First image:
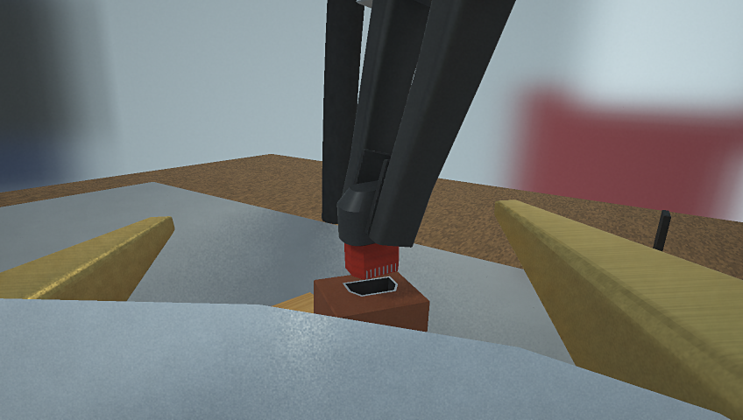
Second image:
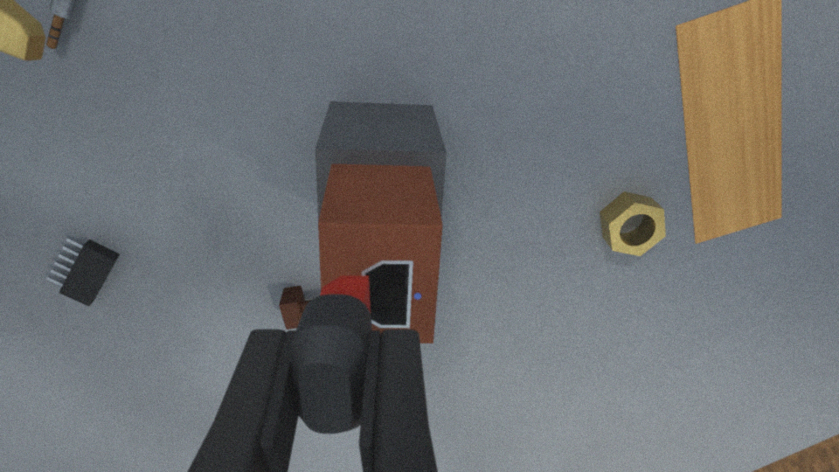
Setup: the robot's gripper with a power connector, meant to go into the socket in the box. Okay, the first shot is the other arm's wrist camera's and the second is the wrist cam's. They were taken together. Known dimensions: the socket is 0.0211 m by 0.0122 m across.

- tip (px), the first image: x=374, y=269
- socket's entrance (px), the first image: x=372, y=286
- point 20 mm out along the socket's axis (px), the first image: x=374, y=243
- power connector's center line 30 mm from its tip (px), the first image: x=373, y=199
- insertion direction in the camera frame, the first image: [-0.04, 0.96, 0.28]
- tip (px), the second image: x=347, y=311
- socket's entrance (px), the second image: x=386, y=295
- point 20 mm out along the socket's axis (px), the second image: x=387, y=339
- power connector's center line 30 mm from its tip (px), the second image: x=329, y=383
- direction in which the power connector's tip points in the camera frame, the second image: [0.00, -0.40, 0.91]
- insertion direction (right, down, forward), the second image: [-0.07, -0.49, 0.87]
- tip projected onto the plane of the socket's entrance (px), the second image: x=350, y=283
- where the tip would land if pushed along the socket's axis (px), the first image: x=373, y=298
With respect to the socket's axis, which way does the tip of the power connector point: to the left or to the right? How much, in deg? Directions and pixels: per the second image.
right, 4°
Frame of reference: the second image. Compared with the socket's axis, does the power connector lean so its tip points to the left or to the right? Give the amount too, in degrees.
right, 4°
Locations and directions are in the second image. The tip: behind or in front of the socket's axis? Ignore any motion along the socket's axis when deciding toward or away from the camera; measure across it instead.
in front
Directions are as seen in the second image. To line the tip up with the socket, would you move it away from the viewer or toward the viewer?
away
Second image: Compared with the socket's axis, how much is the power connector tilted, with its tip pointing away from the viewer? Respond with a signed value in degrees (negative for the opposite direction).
5
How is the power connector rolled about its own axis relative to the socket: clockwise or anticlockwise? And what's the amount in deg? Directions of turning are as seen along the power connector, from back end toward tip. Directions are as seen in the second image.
anticlockwise, 3°
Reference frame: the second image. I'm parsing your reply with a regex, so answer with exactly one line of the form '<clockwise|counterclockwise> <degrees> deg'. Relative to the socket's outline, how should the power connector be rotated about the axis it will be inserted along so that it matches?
clockwise 3 deg
